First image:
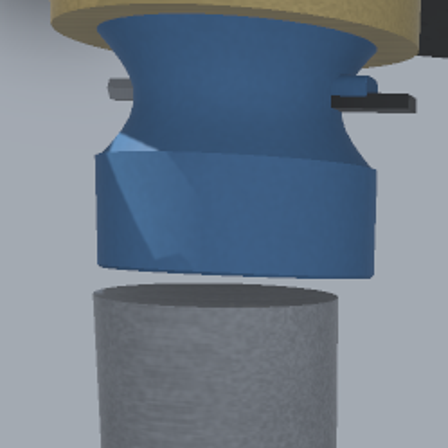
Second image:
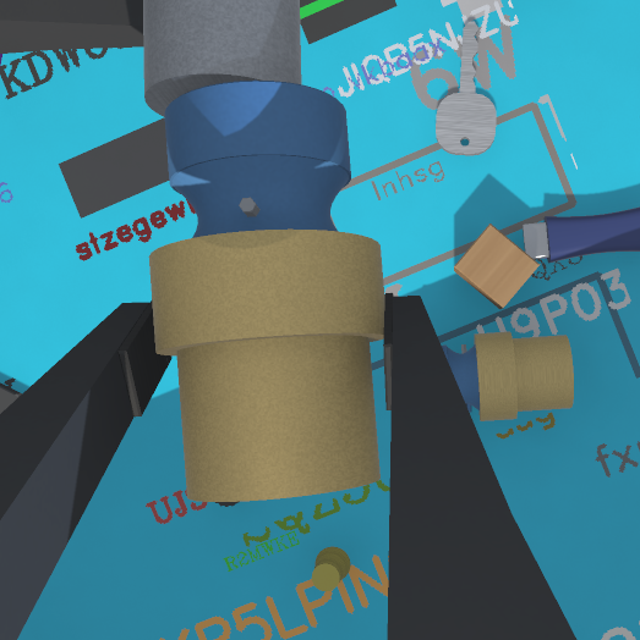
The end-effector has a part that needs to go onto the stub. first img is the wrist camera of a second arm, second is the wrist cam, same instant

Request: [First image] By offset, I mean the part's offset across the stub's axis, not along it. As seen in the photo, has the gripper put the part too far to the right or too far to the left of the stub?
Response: It has put it too far to the right.
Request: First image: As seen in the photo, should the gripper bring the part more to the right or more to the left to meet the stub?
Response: It should bring it more to the left.
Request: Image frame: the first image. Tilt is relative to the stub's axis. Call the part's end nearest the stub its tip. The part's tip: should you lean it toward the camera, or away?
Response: away
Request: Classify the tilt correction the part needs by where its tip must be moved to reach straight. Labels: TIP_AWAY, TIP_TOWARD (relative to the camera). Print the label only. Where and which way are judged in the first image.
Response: TIP_AWAY
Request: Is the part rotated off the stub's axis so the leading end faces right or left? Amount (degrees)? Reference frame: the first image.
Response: Left, 1.2°
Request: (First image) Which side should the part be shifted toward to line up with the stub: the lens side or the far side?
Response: the lens side
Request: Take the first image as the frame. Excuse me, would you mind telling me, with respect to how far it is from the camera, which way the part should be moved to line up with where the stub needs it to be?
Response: Nearer the camera
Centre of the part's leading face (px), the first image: (238, 272)
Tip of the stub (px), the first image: (217, 294)
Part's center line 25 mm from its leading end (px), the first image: (239, 21)
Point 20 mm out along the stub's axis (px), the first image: (213, 87)
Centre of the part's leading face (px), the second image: (257, 116)
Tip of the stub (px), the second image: (225, 105)
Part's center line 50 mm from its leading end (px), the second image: (280, 418)
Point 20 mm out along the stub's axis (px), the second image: (227, 225)
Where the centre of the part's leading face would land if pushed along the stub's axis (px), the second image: (257, 104)
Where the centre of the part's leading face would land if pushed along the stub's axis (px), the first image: (238, 290)
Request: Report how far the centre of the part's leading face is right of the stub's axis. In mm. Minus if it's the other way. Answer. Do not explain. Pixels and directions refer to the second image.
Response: 5
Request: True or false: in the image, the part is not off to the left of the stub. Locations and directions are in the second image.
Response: True
